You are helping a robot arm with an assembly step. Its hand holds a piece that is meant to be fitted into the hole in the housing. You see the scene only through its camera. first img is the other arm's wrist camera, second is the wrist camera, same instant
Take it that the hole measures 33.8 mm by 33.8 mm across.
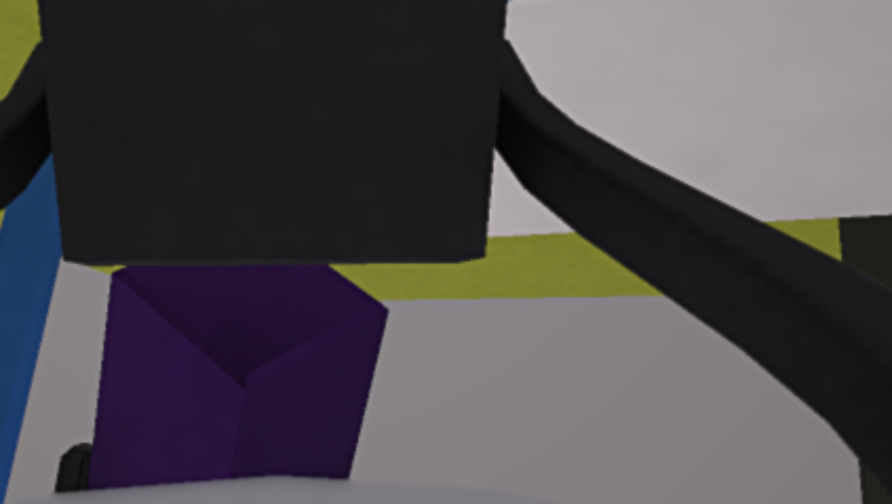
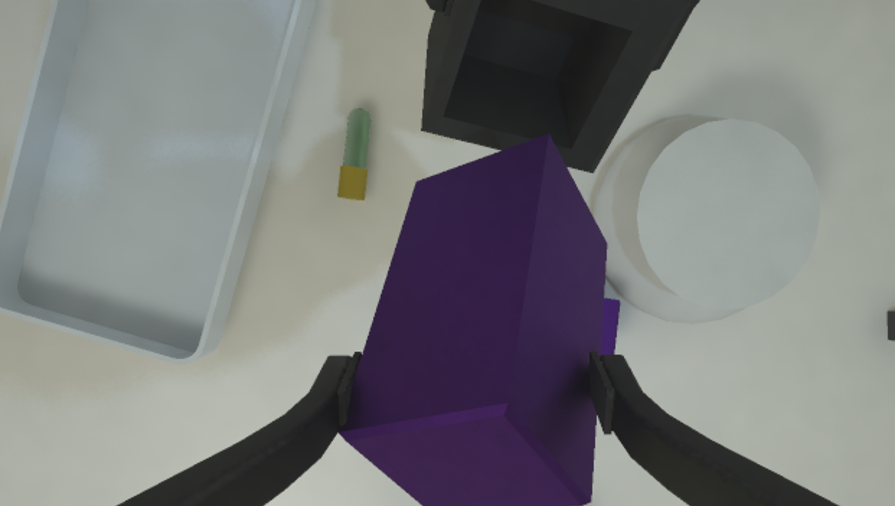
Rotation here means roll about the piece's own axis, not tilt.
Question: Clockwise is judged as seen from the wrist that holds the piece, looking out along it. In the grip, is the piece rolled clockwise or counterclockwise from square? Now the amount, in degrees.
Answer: 29° counterclockwise
